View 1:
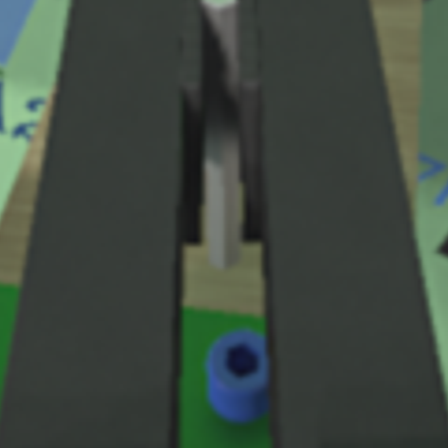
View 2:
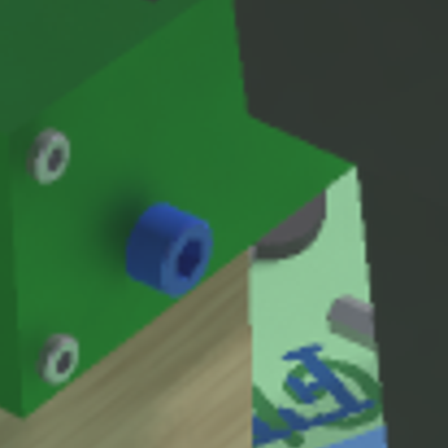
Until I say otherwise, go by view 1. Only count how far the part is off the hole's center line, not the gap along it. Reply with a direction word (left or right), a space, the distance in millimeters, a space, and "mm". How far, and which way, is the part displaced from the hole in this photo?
left 2.1 mm
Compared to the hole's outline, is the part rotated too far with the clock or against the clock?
against
